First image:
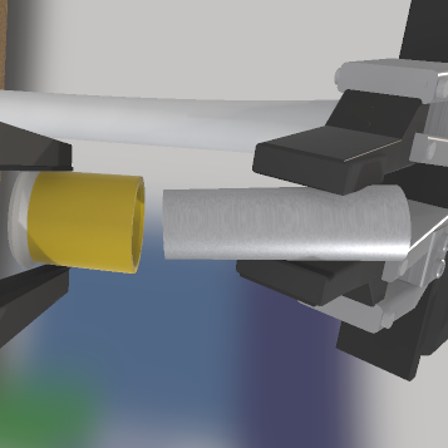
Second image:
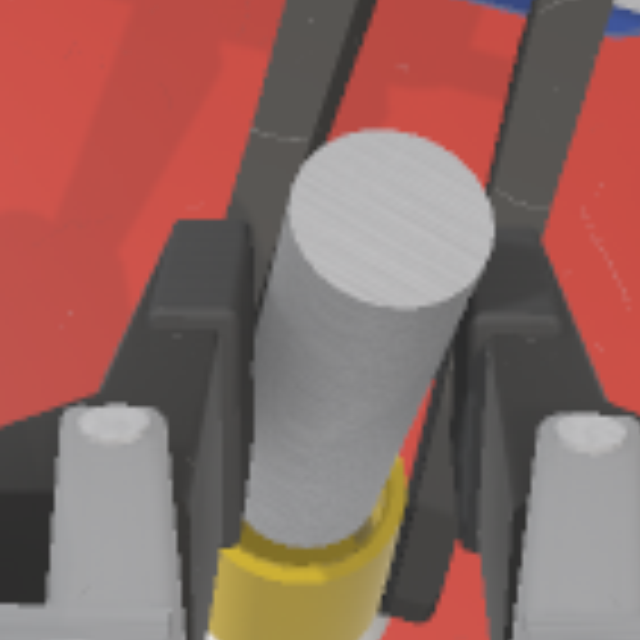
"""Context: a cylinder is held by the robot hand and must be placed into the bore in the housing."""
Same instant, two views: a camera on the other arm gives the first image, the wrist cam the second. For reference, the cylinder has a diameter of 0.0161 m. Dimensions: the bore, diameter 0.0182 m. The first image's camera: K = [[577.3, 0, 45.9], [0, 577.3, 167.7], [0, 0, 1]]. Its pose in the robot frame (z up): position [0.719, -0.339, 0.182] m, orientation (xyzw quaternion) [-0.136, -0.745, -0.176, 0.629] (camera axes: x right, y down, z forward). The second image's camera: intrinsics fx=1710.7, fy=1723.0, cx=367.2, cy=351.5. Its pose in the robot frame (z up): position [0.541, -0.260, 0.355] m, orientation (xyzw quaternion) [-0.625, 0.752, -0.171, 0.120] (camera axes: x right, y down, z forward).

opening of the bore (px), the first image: (138,224)
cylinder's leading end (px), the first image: (164,224)
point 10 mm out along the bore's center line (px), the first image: (182,228)
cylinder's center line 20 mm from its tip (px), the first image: (255,223)
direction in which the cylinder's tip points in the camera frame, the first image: [-0.97, 0.03, 0.25]
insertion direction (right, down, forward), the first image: [-0.96, -0.06, 0.29]
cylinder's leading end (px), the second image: (302,473)
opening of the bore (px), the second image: (299,483)
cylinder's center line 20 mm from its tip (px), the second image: (334,383)
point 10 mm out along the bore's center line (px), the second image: (305,437)
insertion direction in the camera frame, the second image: [-0.10, 0.52, 0.85]
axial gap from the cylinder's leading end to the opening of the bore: 5.9 mm
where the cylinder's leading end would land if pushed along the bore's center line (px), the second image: (299,499)
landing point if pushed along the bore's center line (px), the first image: (139,222)
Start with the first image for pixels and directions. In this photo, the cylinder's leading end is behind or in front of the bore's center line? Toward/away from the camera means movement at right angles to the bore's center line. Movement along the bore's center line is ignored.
behind
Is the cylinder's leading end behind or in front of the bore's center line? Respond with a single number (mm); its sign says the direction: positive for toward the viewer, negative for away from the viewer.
-1.7
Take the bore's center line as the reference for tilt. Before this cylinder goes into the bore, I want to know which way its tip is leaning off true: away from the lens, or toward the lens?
Toward the lens
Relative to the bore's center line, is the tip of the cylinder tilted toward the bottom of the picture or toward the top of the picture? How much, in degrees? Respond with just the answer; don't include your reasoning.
down, 5°
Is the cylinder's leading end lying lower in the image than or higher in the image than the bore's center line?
higher
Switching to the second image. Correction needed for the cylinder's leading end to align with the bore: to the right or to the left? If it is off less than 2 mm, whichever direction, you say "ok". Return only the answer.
ok
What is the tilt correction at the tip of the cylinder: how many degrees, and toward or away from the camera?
3° toward the camera
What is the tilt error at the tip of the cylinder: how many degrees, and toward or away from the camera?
3° away from the camera
